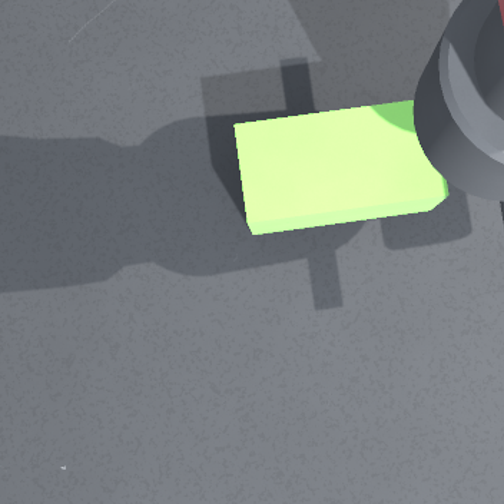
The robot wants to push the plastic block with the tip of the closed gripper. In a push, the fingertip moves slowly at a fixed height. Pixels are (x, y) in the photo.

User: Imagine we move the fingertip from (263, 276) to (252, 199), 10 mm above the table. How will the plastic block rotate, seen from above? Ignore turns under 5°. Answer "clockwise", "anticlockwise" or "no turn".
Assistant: clockwise
